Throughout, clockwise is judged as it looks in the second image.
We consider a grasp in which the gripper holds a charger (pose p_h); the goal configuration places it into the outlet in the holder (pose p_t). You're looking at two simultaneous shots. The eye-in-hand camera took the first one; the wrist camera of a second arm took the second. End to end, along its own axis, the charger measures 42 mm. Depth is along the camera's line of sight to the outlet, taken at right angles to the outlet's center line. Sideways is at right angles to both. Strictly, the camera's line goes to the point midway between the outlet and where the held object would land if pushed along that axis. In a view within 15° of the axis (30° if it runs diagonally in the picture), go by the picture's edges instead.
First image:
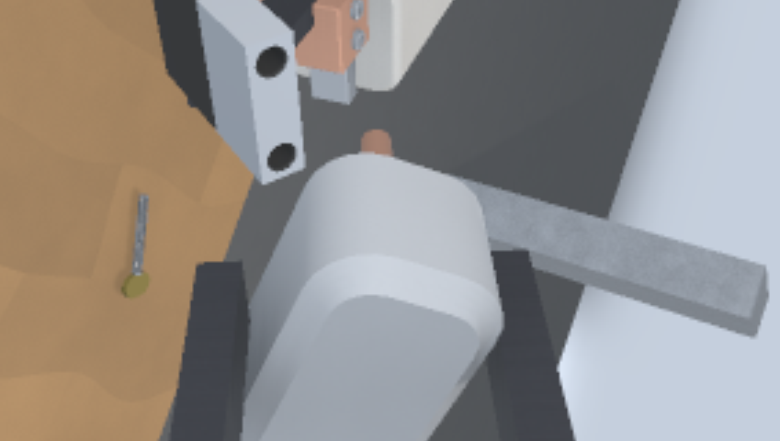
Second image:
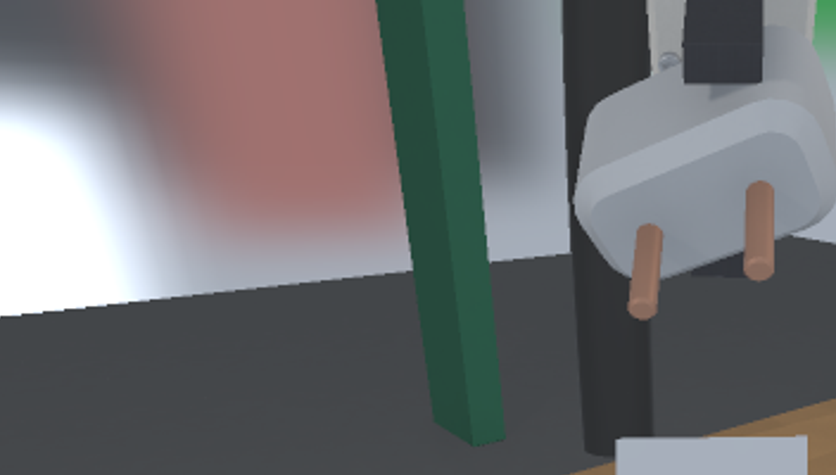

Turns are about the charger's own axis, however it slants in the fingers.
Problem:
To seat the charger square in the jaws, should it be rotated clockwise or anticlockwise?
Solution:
clockwise
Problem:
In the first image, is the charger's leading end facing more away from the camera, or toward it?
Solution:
away
